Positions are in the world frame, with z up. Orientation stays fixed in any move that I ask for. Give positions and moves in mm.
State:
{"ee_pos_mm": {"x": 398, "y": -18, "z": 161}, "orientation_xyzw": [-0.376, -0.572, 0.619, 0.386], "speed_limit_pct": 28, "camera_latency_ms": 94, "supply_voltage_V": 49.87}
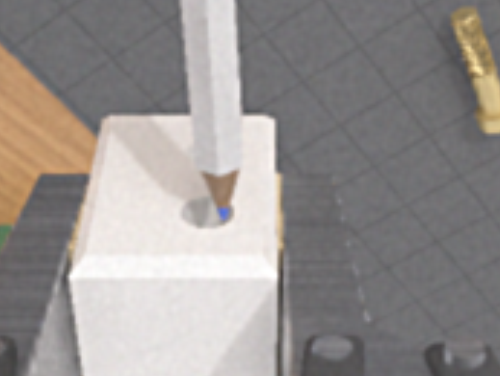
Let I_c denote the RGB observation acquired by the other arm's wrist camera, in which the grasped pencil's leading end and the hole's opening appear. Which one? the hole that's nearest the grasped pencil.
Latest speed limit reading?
28%
